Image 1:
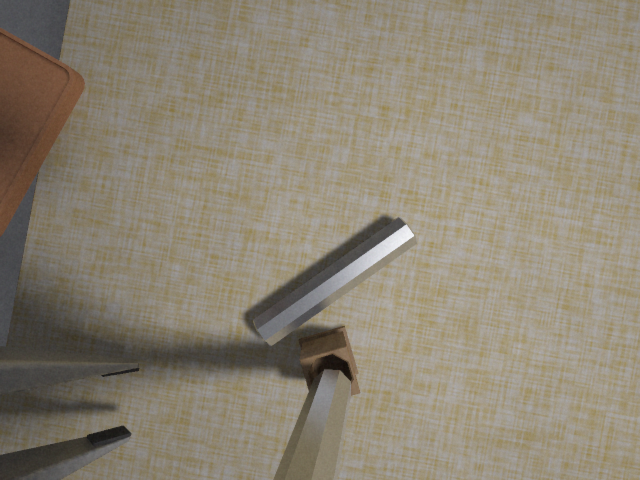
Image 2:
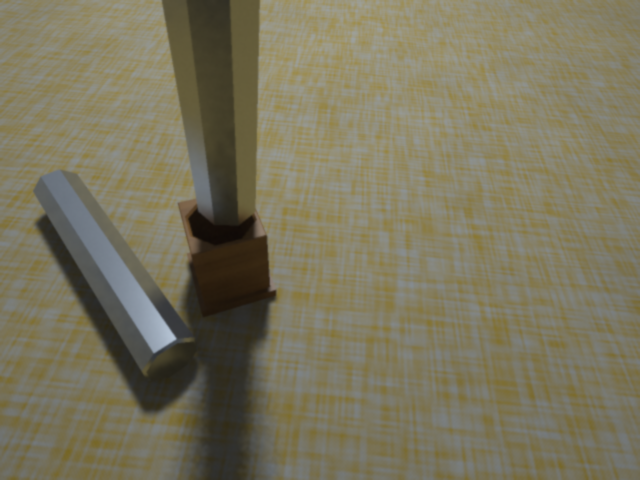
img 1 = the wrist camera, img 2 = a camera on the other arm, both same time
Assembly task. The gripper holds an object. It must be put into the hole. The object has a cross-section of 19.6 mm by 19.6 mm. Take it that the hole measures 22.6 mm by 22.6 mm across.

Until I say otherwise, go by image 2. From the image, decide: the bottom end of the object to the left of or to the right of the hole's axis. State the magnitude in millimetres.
right, 3.2 mm
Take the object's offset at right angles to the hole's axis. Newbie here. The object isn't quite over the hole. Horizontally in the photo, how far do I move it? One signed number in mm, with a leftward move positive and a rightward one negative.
+3.2 mm
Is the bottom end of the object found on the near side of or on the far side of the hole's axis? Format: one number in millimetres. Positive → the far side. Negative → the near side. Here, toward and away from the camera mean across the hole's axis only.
0.6
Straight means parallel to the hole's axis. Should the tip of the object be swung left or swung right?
It should be swung right.
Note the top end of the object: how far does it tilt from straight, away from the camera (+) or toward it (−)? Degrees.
-10°
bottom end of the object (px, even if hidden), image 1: (332, 386)
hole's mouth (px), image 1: (330, 376)
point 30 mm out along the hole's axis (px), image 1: (331, 401)
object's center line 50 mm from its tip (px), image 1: (315, 446)
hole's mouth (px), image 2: (221, 218)
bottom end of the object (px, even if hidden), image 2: (227, 203)
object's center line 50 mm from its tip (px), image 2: (219, 92)
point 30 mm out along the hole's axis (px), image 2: (209, 153)
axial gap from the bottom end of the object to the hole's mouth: 6.4 mm
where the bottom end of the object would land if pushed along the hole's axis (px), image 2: (229, 215)
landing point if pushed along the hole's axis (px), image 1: (332, 382)
